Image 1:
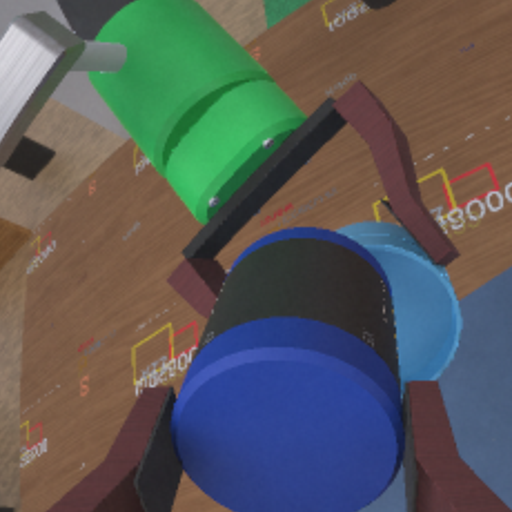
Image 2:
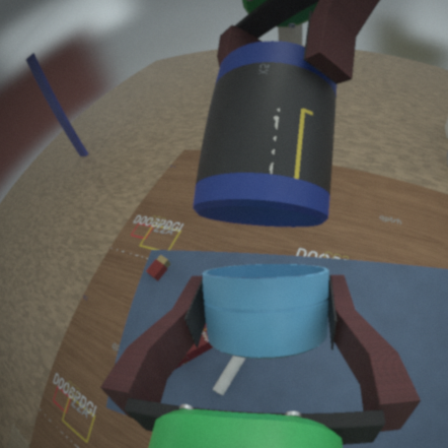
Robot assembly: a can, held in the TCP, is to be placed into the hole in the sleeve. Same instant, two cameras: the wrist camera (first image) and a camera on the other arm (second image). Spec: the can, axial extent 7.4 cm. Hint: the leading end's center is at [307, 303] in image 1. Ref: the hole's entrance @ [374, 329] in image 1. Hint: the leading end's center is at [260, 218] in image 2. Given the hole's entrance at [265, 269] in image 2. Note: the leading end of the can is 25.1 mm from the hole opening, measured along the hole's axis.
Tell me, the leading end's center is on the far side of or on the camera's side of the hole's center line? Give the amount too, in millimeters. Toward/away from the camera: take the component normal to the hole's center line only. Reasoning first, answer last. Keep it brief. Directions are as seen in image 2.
Image 2: leading end at [260, 218], hole at [265, 269]
Image 1: leading end at [307, 303], hole at [374, 329]
Let g be the gap along the axis, d the offset away from image 2's camera, and s the offset to the right in image 2
s ≈ -2.3 mm
In image 2 it looks 21.6 mm out along the axis: 0.99 g + 0.11 d = 21.6
In image 1 it looks -22.1 mm across the axis (right is positive): 0.75 d - 0.66 s = -22.1
Solving: g = 25.3 mm, d = -31.5 mm
Final answer: Camera's side, 31.5 mm
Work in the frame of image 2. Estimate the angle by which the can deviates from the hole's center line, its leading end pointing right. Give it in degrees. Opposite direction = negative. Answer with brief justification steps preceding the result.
Leading end at [260, 218]
50 mm back along its center line: [272, 114]
If it were straight, that would be at [262, 111]
The difference has a component of 10.1 px right
At about 2.22 px/mm, that's 10.1 / 2.22 = 4.5 mm
Its tail end leans asin(4.5 / 50) = 5° that way, so its leading end points left
Final answer: -5
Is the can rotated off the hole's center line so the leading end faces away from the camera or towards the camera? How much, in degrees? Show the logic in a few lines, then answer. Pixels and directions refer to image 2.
Leading end at [260, 218]
50 mm back along its center line: [272, 114]
If it were straight, that would be at [262, 111]
The difference has a component of 3.1 px away from the camera
At about 0.92 px/mm, that's 3.1 / 0.92 = 3.4 mm
Its tail end leans asin(3.4 / 50) = 4° that way, so its leading end points towards the camera
Final answer: Towards, 4°
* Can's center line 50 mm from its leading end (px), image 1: [293, 393]
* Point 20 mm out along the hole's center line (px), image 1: [376, 352]
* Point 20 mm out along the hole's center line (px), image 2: [265, 232]
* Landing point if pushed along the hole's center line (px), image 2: [260, 277]
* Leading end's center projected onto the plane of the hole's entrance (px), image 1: [312, 278]
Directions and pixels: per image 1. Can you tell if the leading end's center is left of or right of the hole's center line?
Left
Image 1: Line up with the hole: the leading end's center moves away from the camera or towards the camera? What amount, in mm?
Away, 19.4 mm
